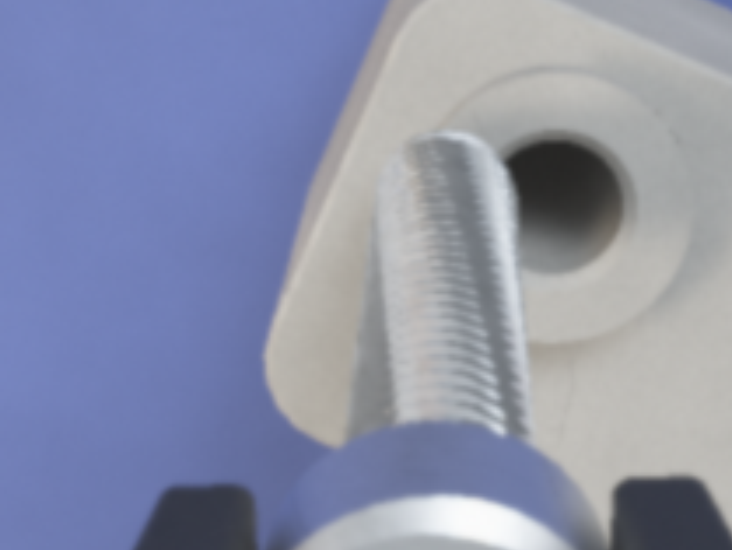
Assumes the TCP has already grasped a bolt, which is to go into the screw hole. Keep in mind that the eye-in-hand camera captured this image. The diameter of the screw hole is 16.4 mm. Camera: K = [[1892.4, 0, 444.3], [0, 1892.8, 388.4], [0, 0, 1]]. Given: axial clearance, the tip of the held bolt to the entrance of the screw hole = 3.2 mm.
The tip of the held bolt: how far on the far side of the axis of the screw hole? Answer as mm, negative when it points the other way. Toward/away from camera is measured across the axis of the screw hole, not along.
-3.9
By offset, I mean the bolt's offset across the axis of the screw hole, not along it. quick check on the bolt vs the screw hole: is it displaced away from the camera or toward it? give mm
toward the camera, 3.9 mm
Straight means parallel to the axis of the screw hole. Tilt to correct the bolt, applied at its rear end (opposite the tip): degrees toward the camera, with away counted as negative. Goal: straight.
3°
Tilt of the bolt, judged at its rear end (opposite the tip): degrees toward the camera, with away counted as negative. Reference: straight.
-3°
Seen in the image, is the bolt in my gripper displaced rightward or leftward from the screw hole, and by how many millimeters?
Leftward, 12.3 mm
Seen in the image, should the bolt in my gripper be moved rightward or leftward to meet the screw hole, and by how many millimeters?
Rightward, 12.3 mm
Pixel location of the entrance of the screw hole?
(554, 211)
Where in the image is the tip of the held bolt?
(445, 194)
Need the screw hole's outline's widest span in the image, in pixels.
142
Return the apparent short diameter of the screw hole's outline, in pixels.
135
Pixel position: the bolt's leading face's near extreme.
(439, 133)
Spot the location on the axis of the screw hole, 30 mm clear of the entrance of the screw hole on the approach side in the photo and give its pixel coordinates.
(568, 293)
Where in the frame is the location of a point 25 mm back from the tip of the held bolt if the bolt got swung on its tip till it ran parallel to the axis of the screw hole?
(443, 260)
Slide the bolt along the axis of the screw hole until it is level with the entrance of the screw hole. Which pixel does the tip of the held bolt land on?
(445, 187)
